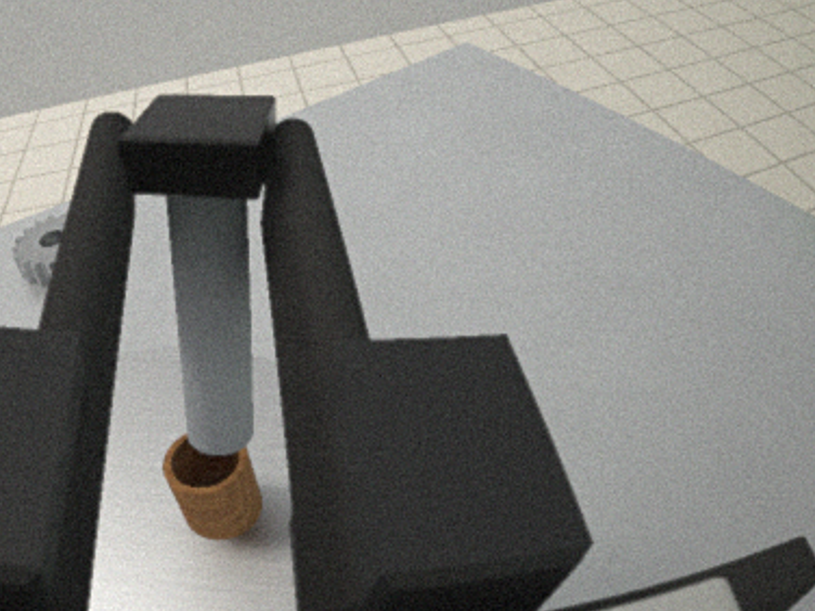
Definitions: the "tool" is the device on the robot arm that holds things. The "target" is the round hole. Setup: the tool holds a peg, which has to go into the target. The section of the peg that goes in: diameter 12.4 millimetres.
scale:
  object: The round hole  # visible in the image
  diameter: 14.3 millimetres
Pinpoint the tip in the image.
(220, 431)
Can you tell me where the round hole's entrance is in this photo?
(204, 459)
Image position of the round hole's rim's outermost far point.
(196, 434)
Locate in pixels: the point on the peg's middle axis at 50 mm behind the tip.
(206, 196)
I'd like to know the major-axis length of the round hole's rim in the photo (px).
70 px
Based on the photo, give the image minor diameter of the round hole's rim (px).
54 px
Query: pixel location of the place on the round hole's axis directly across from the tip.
(191, 424)
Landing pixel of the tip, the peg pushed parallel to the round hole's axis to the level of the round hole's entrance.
(232, 466)
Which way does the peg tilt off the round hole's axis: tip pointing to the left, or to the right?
Left
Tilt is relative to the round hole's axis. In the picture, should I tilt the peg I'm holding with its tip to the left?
No
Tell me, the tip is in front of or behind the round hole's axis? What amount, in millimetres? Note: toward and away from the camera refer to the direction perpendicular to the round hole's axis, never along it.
In front, 4.1 mm
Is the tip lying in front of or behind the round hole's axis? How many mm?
In front, 4.1 mm
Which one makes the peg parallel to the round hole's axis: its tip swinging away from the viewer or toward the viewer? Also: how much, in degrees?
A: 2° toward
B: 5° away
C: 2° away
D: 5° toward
B
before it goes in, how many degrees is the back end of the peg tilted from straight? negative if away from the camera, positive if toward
-5°
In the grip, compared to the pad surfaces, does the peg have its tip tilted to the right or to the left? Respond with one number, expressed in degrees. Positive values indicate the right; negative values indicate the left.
6
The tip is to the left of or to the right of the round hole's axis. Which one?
Right
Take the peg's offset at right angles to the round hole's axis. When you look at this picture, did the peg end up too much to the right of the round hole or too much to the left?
right
